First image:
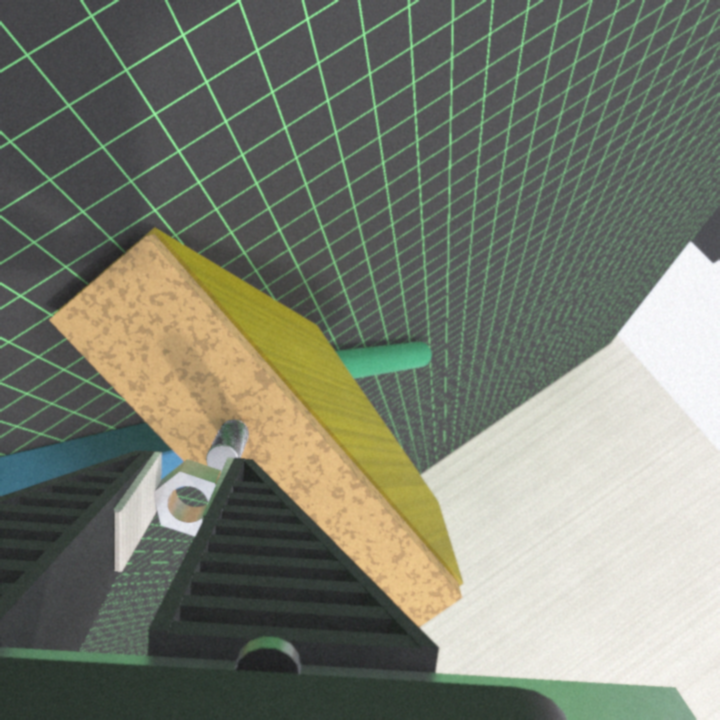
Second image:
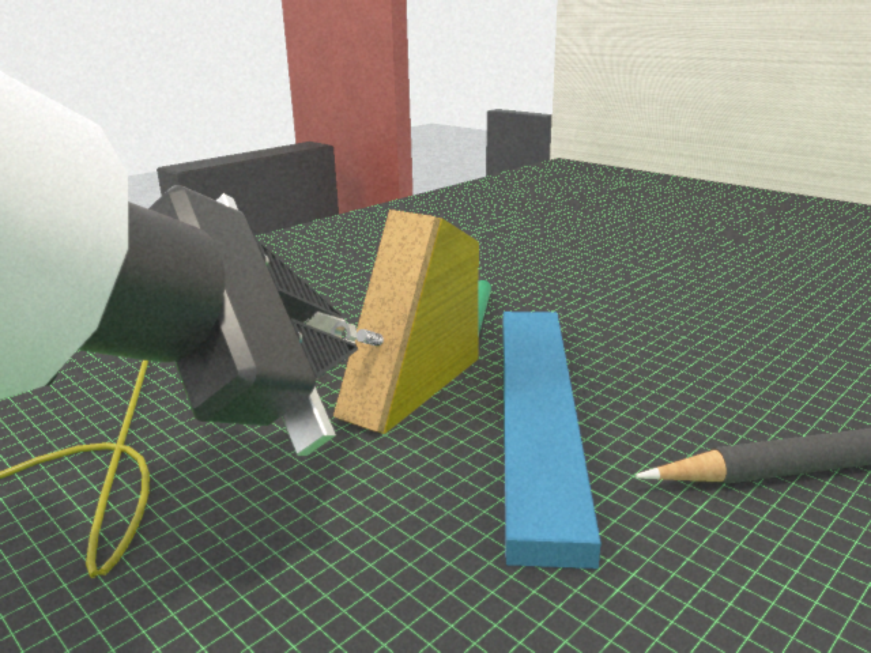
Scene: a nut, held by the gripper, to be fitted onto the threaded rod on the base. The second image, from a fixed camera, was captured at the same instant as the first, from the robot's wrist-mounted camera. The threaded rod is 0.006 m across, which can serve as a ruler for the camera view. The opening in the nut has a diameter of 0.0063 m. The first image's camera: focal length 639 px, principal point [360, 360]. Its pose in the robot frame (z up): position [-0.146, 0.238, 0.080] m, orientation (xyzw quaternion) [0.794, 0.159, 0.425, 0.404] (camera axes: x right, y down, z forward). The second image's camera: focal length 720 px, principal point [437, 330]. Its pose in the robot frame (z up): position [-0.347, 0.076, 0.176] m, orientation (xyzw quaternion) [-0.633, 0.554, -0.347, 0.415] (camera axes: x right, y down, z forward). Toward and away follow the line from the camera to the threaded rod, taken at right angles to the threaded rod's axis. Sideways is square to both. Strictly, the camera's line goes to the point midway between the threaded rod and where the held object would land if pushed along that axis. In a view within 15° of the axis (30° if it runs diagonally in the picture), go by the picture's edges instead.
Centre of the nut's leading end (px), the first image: [195, 489]
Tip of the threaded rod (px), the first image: [222, 460]
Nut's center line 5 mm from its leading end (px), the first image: [188, 504]
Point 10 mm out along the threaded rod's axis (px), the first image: [211, 485]
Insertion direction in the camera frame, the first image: [-0.03, -0.26, 0.97]
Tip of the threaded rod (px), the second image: [361, 335]
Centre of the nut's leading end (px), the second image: [347, 335]
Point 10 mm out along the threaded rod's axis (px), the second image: [348, 331]
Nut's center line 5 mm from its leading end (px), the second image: [340, 333]
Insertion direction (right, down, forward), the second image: [0.47, 0.16, 0.87]
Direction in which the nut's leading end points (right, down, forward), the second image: [0.47, 0.16, 0.87]
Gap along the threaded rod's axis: 12 mm
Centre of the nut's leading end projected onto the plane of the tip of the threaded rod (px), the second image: [363, 339]
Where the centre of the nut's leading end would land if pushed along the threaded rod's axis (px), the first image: [210, 459]
